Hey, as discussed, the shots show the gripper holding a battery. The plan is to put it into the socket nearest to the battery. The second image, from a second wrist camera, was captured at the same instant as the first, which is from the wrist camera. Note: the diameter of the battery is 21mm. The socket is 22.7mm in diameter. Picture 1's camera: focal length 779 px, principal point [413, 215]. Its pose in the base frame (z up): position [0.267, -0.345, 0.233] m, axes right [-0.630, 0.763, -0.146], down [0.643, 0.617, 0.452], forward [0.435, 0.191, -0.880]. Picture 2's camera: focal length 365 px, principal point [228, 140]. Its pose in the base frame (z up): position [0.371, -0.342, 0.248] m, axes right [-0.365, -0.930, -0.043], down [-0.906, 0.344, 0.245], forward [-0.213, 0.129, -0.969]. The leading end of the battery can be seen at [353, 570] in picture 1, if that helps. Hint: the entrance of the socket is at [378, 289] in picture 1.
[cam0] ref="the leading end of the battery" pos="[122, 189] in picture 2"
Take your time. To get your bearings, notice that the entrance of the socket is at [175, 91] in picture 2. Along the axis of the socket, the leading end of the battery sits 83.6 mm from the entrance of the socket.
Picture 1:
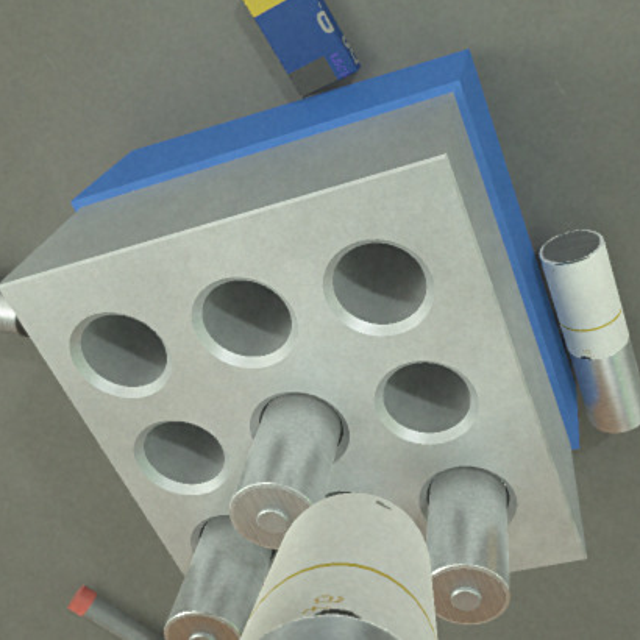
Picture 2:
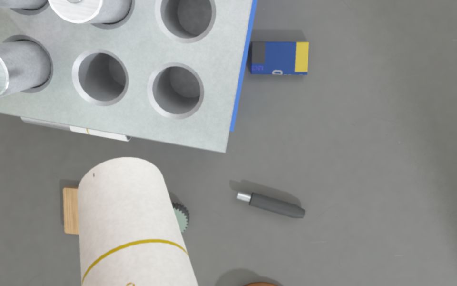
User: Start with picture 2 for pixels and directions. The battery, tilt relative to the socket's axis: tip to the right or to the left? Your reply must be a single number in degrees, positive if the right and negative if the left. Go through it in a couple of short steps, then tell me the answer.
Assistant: Tip at [122, 189]
20 mm back along its center line: [134, 253]
If it were straight, that would be at [89, 233]
The difference has a component of 37.5 px to the right
At about 4.79 px/mm, that's 37.5 / 4.79 = 7.8 mm
Its tail end leans asin(7.8 / 20) = 23° that way, so its tip points to the left
Final answer: -23

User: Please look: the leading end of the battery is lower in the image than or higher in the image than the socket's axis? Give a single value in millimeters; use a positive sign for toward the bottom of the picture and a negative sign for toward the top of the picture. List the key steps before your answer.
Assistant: Tip at [122, 189], socket at [175, 91]
Gap along the axis ≈ 83.6 mm
Pushed straight in, it lands at [181, 110]
Its miss has a component of 18.7 px toward the bottom of the picture
Scale that way ≈ 2.12 px/mm
Offset = 18.7 / 2.12 = 8.8 mm
Final answer: 8.8

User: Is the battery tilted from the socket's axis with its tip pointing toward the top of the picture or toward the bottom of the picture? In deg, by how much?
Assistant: up, 18 degrees

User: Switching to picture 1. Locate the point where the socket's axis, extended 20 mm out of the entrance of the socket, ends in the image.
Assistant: [367, 337]

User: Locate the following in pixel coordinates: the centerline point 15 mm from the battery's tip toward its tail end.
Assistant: [345, 620]

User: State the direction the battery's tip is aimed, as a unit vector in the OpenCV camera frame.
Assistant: [-0.02, 0.06, 1.00]

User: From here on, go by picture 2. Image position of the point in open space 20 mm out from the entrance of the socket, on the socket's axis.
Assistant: [166, 100]

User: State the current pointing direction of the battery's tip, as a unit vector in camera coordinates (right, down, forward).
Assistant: [-0.34, -0.57, 0.74]

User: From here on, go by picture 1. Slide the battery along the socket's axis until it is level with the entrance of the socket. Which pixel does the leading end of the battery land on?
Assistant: [406, 266]
